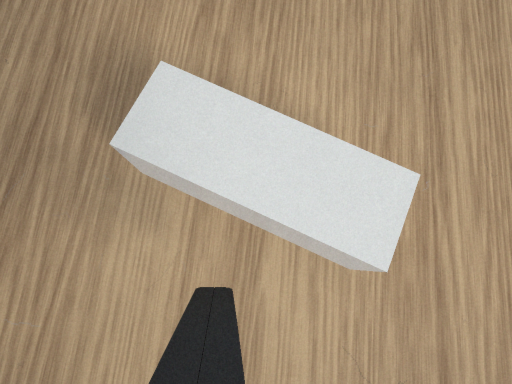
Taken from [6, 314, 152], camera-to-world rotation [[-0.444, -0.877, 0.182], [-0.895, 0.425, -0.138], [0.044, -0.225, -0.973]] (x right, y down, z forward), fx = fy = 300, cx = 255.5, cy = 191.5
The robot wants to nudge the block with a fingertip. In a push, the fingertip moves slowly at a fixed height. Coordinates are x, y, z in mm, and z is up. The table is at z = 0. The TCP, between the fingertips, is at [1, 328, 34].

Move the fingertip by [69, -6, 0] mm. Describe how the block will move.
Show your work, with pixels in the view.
The push goes from [214, 291] to [158, 131].
In the view, it goes mostly up.
The center of mass is at [263, 173]. Projected to the push's height, it's at [265, 164].
The push's line passes left of the center of mass.
Pushing up, left of the center of mass, turns it clockwise.
Answer: It slides, and turns clockwise by about 15° (seen from above).
